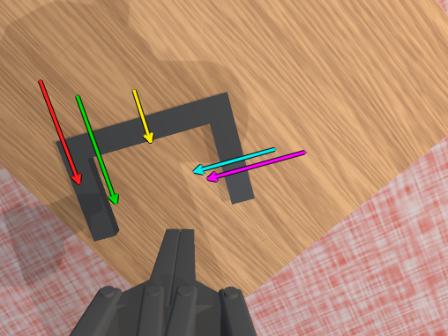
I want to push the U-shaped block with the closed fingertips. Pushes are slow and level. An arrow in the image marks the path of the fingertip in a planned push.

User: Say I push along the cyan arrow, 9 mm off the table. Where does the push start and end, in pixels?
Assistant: From [274, 149] to [195, 171]

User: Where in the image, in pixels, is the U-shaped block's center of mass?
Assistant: [153, 154]

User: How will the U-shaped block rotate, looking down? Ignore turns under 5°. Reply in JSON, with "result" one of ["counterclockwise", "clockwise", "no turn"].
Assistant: {"result": "clockwise"}
